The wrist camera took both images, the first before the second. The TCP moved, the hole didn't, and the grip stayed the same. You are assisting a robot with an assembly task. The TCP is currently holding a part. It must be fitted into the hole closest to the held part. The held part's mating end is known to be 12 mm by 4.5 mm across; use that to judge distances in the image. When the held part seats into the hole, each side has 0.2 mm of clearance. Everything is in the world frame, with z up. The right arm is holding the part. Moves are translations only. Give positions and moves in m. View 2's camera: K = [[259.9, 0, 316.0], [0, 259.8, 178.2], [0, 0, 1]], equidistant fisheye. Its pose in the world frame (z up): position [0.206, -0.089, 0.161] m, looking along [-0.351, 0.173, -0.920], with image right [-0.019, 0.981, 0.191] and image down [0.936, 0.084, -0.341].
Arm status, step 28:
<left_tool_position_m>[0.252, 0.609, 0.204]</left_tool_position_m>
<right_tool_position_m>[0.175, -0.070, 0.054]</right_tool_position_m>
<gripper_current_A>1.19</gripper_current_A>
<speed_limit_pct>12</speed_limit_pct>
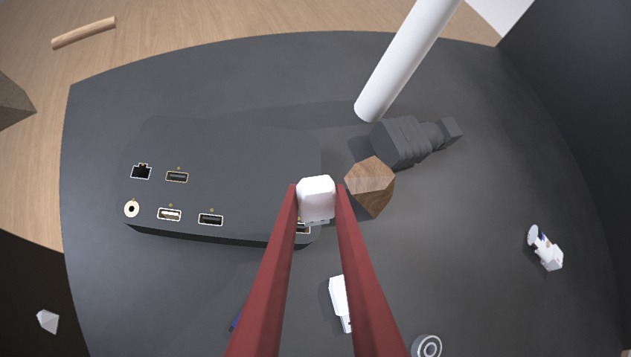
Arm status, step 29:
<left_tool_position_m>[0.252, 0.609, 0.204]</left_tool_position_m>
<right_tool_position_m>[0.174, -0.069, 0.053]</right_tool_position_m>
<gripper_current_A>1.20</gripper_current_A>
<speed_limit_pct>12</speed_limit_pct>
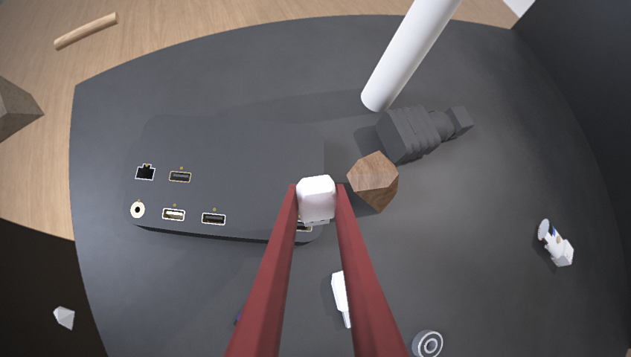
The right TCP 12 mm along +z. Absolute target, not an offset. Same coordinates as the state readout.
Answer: [0.174, -0.069, 0.065]
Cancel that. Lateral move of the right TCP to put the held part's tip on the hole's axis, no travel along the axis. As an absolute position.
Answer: [0.174, -0.075, 0.053]
